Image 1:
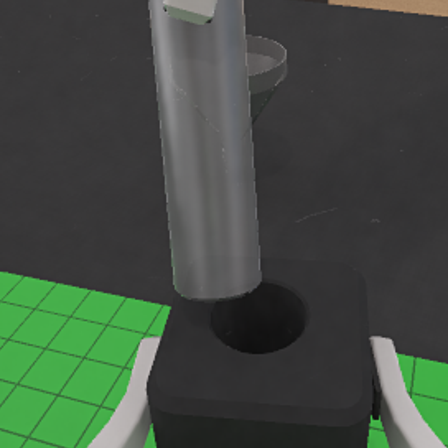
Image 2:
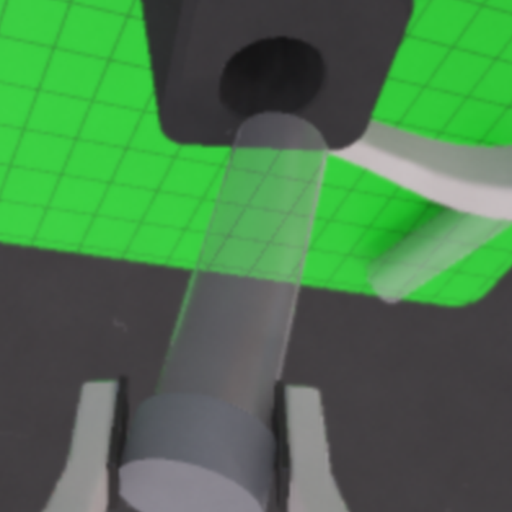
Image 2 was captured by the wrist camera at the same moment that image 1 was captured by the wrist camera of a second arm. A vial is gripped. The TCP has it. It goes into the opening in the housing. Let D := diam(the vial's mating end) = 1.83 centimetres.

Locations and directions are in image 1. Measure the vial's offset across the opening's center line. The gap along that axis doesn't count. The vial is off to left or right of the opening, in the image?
Left

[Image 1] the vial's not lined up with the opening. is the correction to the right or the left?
to the right

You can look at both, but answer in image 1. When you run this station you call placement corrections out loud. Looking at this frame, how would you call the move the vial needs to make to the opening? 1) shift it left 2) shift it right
2

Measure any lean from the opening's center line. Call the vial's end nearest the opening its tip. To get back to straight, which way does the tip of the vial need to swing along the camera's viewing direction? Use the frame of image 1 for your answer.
Away from the camera

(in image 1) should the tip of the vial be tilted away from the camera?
yes
